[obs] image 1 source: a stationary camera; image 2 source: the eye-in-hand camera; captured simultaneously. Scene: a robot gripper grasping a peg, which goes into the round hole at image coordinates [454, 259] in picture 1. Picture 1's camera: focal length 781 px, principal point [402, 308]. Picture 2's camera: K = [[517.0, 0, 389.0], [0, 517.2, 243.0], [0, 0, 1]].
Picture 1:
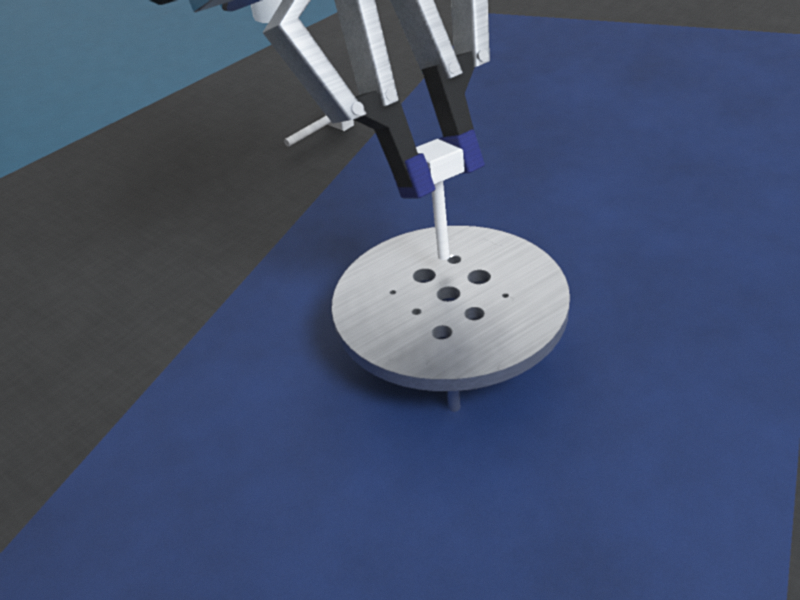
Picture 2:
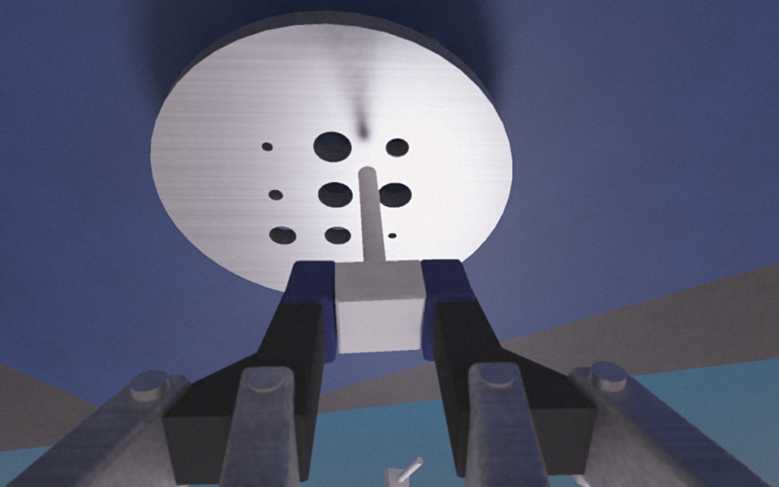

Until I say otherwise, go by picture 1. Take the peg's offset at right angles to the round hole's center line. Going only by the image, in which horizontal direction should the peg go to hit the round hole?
Rightward
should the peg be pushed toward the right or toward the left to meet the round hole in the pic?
toward the right
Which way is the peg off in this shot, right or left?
It's off to the left.
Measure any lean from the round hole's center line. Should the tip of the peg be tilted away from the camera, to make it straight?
Yes
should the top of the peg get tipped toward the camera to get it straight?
yes
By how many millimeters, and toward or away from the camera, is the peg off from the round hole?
7.0 mm toward the camera.
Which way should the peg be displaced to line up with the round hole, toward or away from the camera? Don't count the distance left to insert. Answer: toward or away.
away
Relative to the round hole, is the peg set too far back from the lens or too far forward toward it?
Too far forward toward the lens, 7.0 mm.
